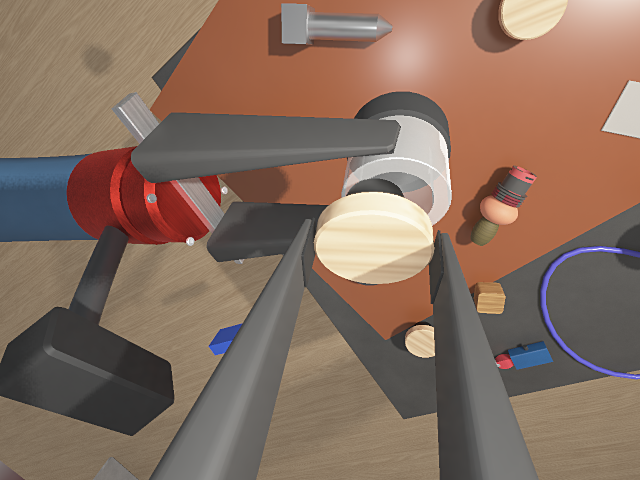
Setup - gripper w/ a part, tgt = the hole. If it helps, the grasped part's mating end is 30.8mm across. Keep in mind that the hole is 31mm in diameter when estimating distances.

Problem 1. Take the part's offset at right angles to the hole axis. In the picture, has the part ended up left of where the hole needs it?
Yes

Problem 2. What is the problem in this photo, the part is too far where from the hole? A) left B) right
A

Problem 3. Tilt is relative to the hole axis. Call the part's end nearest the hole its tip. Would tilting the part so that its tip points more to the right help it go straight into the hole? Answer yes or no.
yes

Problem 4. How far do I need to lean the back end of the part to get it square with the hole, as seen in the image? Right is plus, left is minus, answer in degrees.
-2°

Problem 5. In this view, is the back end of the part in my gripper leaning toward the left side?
No
